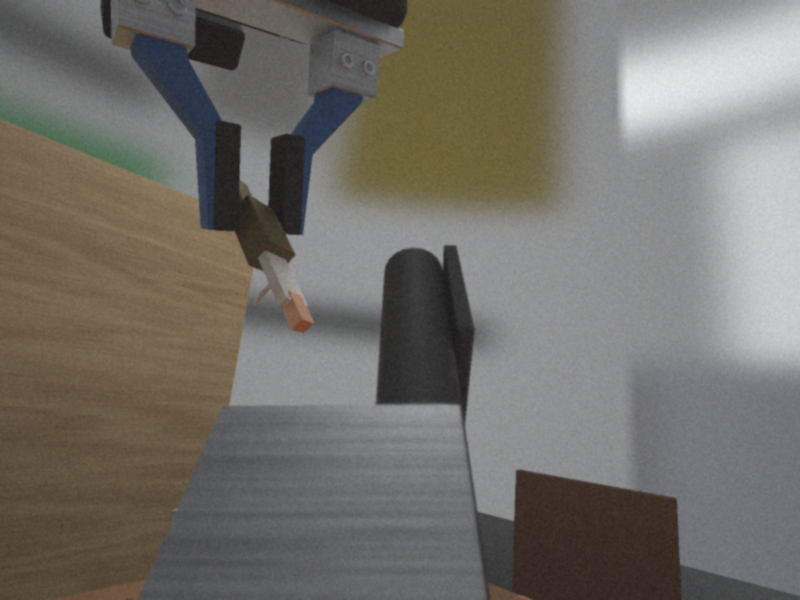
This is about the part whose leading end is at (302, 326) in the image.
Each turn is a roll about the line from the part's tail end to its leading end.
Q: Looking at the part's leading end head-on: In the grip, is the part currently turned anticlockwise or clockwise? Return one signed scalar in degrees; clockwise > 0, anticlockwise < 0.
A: +25.4
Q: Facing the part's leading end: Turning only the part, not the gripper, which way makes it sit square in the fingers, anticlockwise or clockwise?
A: anticlockwise
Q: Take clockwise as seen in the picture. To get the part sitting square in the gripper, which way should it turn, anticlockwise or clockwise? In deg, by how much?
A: 25.4° anticlockwise
